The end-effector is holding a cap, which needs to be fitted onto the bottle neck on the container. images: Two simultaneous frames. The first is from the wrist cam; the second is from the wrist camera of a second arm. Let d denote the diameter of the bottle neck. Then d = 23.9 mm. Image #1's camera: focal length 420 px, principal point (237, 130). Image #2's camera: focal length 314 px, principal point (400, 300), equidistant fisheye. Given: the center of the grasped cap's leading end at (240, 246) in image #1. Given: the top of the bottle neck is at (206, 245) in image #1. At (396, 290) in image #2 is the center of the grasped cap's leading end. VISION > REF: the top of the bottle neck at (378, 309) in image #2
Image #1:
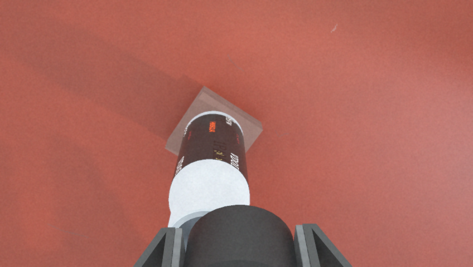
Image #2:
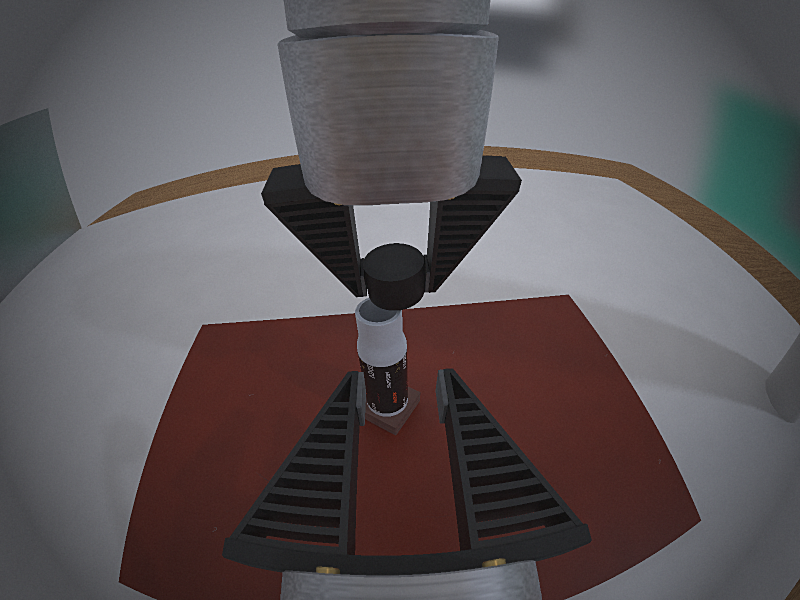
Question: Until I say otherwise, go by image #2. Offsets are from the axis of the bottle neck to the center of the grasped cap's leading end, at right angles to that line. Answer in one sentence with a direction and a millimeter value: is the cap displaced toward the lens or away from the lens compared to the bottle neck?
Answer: It is displaced 4.9 mm away from the lens.
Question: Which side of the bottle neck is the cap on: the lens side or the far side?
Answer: the far side
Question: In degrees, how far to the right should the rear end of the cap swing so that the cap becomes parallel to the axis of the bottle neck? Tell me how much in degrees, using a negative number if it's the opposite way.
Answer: 3
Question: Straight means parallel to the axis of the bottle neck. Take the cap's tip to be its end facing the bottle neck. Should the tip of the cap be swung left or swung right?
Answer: It should be swung left.
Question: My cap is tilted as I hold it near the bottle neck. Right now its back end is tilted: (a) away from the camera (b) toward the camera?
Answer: b
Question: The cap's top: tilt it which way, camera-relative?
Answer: Away from the camera.
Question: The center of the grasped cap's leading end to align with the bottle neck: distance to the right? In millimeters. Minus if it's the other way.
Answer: -9.7
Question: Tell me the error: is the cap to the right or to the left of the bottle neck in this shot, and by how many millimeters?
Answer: To the right, 9.7 millimeters
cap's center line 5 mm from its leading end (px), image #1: (240, 259)
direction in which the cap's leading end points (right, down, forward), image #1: [0.02, -0.48, 0.88]
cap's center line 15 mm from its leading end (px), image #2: (394, 267)
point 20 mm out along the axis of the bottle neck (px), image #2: (375, 276)
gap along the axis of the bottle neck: 7.5 mm
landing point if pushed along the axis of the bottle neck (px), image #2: (396, 302)
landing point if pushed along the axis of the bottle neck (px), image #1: (239, 229)
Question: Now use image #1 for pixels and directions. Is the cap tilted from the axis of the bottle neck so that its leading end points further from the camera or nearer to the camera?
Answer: nearer
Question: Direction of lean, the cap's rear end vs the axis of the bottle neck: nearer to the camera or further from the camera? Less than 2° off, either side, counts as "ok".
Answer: further
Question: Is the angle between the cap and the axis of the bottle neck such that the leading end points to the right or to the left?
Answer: right
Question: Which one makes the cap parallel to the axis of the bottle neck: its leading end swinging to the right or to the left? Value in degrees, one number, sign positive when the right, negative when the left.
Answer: -2
